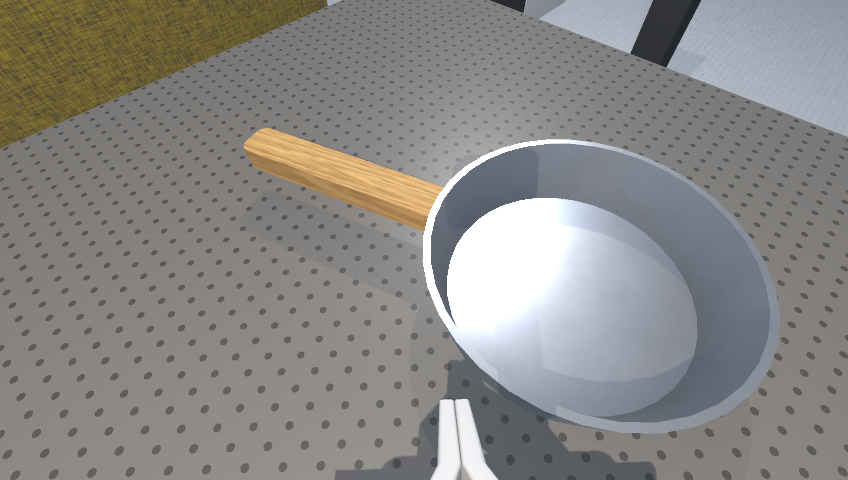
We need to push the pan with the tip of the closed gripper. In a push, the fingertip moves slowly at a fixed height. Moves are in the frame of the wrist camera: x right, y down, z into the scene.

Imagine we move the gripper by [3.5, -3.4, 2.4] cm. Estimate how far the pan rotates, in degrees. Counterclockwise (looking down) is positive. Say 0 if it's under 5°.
0

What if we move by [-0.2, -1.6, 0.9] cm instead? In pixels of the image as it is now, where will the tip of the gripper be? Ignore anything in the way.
[446, 368]

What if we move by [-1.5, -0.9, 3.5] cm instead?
[415, 364]
